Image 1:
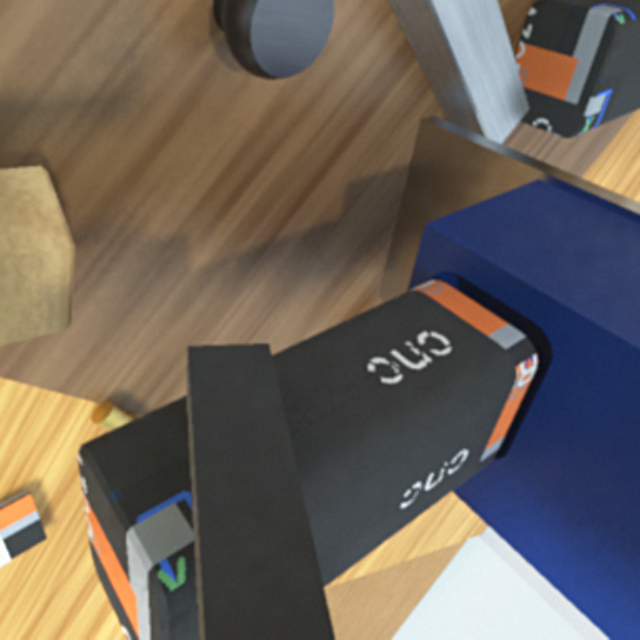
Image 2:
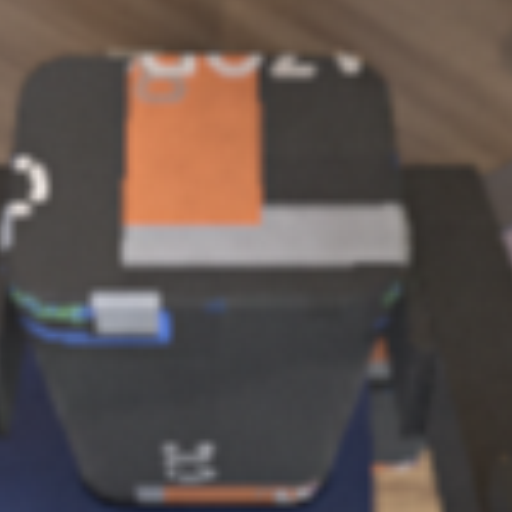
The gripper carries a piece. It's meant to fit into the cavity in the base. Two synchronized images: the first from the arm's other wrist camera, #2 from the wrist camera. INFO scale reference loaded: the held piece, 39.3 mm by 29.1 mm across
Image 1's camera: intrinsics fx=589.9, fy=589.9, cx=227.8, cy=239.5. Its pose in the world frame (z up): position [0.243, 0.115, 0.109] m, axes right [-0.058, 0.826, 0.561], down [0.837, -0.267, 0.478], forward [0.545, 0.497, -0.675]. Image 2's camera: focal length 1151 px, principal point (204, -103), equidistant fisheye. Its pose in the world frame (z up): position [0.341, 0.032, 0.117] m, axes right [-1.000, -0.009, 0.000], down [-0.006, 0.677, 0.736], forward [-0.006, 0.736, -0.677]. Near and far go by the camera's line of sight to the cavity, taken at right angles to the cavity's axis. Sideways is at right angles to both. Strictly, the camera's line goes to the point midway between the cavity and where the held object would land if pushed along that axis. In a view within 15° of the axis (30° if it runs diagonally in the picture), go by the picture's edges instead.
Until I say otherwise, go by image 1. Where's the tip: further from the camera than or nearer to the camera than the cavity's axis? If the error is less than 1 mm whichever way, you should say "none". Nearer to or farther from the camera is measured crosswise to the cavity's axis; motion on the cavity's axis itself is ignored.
none
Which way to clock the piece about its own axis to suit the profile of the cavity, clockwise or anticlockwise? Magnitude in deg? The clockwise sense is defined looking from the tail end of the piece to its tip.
0 deg
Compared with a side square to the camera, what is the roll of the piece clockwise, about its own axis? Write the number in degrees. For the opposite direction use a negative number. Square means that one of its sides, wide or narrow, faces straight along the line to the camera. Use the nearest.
-26
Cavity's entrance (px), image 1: (467, 366)
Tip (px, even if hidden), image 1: (459, 371)
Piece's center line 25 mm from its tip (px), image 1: (383, 417)
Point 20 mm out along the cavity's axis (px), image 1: (409, 401)
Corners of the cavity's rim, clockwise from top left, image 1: (435, 260), (562, 339), (499, 470), (398, 385)
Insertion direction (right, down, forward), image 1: [0.83, -0.28, 0.49]
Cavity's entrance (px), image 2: (204, 421)
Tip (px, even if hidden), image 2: (204, 416)
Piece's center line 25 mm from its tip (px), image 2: (204, 367)
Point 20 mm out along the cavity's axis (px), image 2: (204, 384)
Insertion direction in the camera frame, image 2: [0.00, 0.68, 0.74]
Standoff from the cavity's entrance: 3.2 mm
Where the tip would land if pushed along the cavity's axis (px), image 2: (204, 421)
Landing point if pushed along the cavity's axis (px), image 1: (467, 366)
